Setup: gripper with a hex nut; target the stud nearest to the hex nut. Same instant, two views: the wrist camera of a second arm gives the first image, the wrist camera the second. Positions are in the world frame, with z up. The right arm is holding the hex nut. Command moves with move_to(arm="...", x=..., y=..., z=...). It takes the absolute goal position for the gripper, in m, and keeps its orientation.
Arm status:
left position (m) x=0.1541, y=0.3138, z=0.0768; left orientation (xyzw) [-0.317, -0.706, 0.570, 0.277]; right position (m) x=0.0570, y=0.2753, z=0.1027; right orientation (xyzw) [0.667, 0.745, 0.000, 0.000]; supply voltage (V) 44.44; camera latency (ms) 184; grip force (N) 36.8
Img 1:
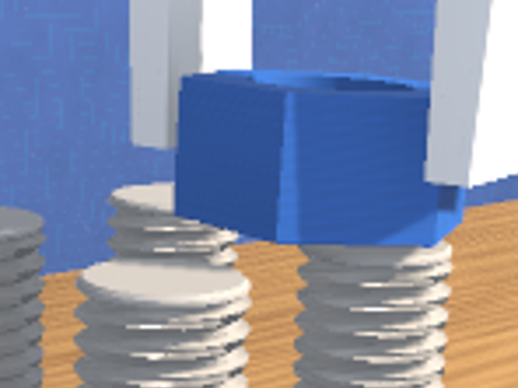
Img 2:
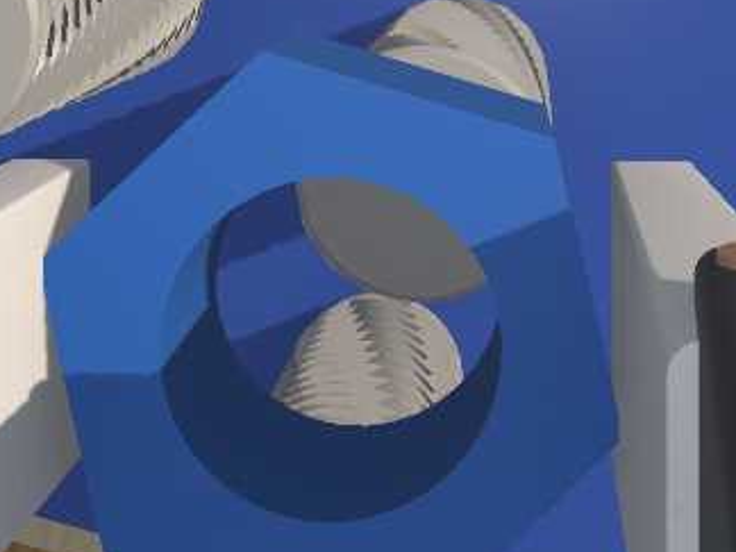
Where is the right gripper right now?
x=0.0570, y=0.2753, z=0.1027
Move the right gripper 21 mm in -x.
move_to(arm="right", x=0.0360, y=0.2753, z=0.1027)
